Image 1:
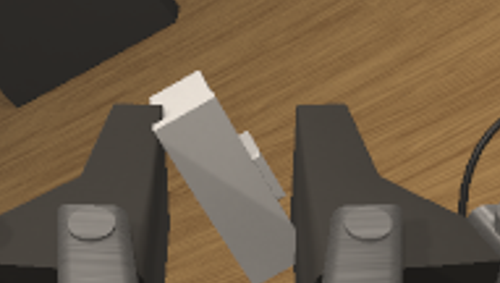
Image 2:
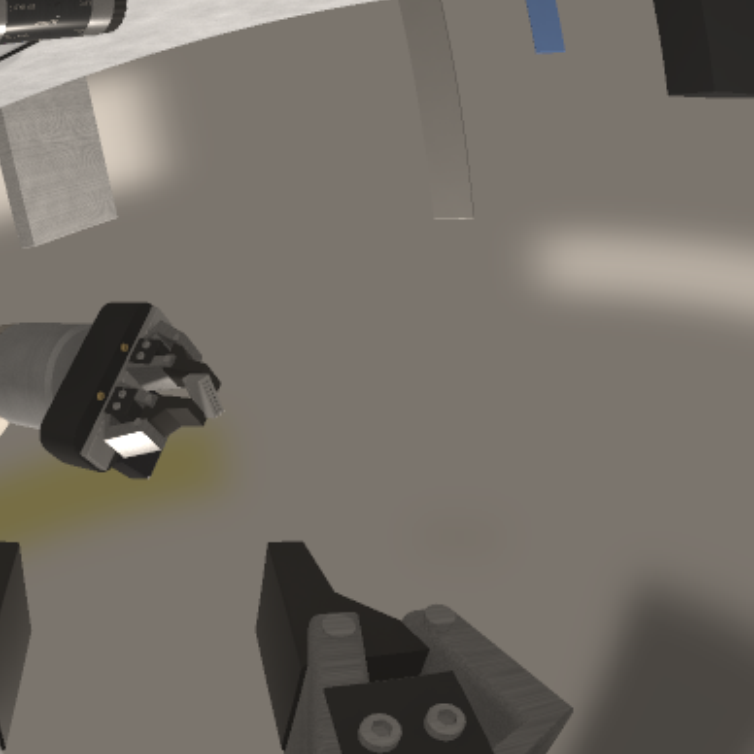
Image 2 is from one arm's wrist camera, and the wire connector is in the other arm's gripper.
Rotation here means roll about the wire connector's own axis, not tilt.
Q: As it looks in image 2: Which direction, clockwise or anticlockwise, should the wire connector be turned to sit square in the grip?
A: Anticlockwise

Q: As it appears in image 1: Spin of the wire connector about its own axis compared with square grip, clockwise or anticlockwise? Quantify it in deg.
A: 29 deg anticlockwise
